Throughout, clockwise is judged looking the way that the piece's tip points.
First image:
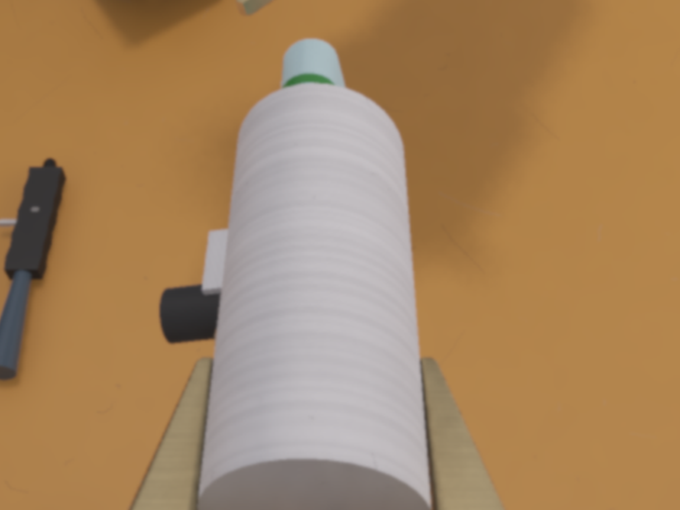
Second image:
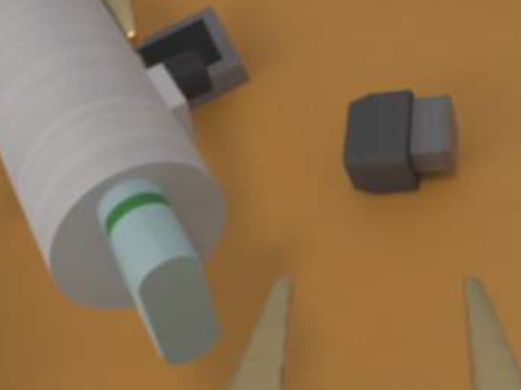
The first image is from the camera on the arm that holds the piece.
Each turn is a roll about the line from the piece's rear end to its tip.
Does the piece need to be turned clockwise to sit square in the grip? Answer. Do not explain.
yes
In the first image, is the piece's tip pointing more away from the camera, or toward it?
away
